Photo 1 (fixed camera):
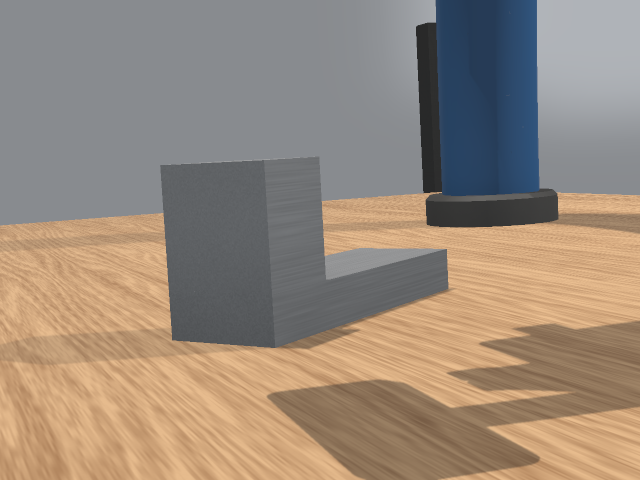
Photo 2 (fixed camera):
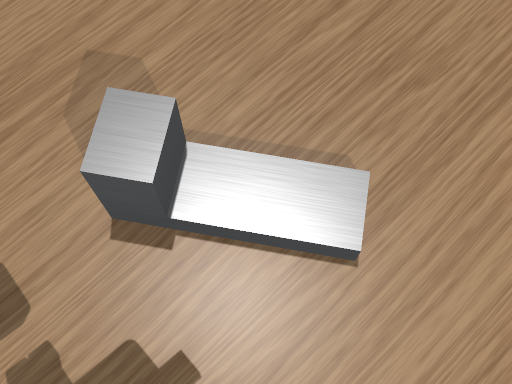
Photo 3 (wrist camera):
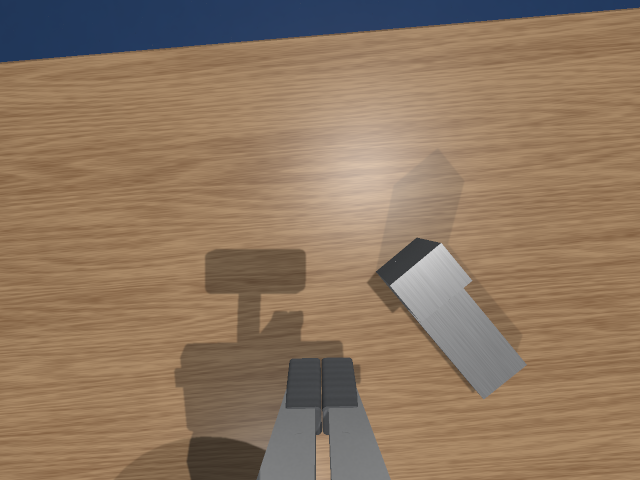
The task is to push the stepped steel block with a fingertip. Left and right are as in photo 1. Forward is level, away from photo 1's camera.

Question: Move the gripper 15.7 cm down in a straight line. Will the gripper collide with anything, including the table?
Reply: Yes.
